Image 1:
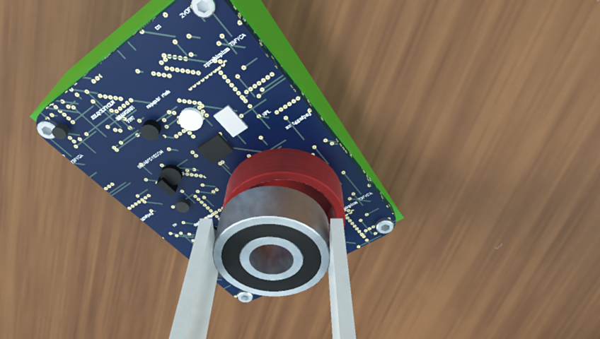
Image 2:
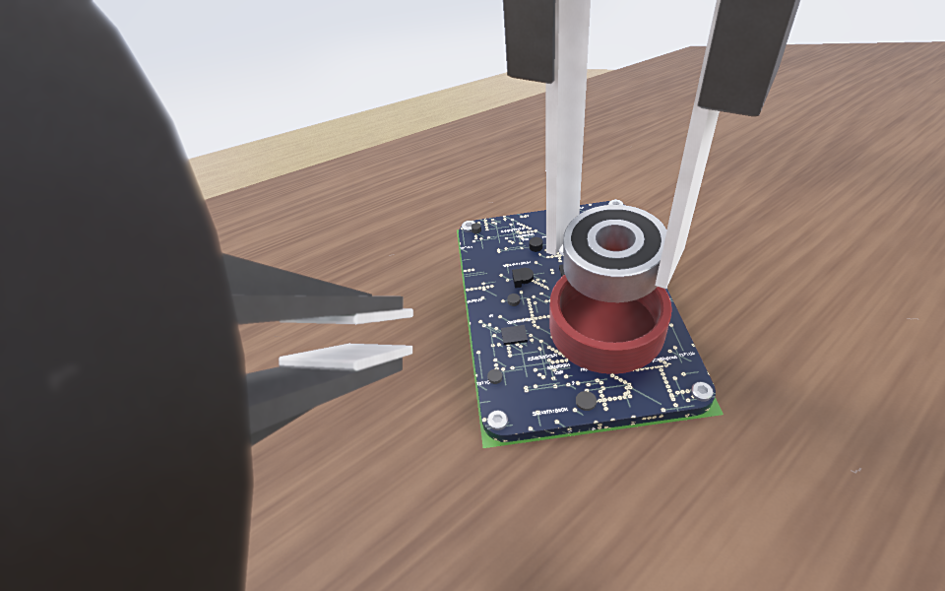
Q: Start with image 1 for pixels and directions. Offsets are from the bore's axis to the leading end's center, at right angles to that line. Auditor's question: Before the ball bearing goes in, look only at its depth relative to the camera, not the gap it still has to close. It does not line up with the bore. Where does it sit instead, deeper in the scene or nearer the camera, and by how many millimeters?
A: Nearer the camera, 7.3 mm
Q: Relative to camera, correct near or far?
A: Far
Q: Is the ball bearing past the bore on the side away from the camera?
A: No
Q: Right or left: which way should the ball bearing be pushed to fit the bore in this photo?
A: It should be pushed to the right.
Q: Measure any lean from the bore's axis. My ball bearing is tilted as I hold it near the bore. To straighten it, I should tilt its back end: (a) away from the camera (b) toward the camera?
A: b
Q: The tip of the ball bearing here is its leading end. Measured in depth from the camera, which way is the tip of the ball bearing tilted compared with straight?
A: Toward the camera
